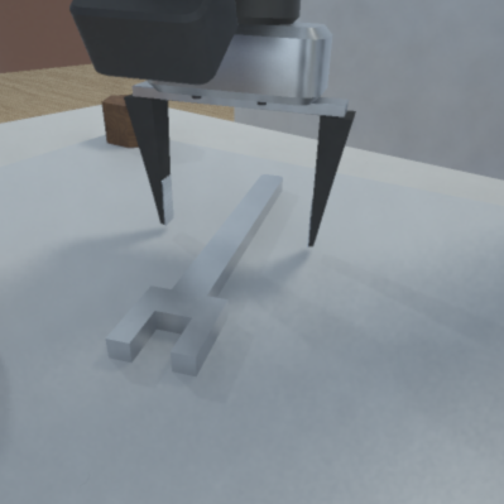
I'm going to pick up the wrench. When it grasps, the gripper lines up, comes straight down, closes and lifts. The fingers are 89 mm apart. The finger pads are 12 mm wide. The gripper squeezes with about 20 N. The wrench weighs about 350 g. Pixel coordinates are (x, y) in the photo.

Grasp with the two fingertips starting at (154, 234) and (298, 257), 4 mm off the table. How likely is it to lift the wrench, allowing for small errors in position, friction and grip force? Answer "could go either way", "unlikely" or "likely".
likely
